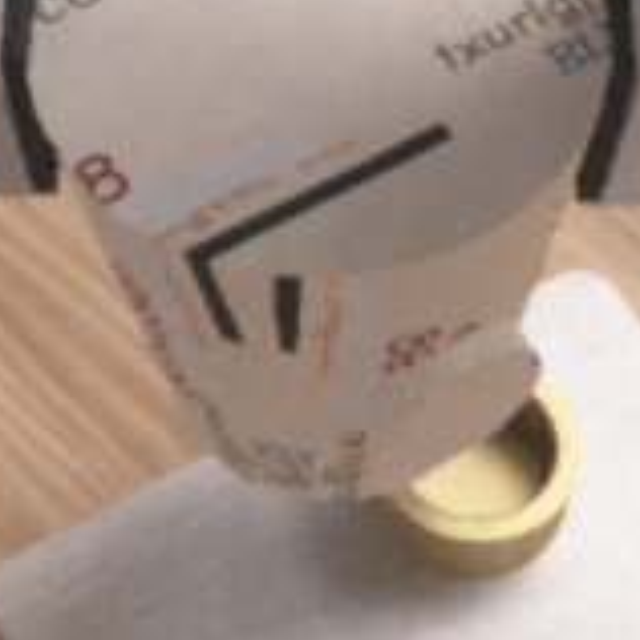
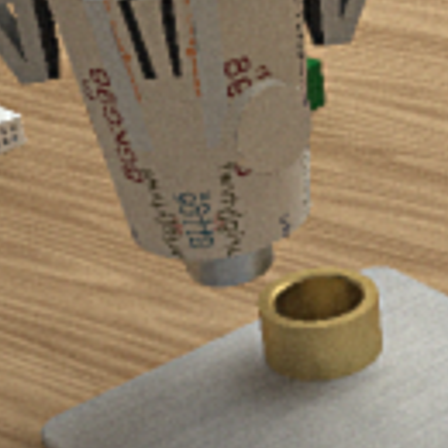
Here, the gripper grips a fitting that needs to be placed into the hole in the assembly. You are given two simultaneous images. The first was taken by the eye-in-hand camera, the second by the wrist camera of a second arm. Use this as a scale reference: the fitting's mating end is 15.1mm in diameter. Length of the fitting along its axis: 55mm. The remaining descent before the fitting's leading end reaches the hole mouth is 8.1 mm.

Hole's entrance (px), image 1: (476, 444)
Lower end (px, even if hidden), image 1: (336, 400)
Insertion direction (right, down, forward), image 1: [-0.04, 0.42, 0.90]
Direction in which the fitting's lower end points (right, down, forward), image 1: [0.00, 0.43, 0.90]
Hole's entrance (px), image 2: (317, 296)
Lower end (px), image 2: (230, 266)
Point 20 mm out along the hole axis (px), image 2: (305, 193)
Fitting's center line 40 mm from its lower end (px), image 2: (188, 44)
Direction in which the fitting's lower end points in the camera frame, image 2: [0.09, 0.83, 0.54]
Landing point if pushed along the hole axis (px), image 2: (237, 307)
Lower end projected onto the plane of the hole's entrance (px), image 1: (335, 438)
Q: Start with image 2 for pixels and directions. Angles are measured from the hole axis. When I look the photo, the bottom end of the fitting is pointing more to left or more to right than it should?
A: right
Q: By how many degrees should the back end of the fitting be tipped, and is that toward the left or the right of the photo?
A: 2.1°, toward the right.
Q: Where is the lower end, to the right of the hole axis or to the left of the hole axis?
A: Left
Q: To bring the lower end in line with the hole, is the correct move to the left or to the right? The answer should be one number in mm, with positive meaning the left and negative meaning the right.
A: -14
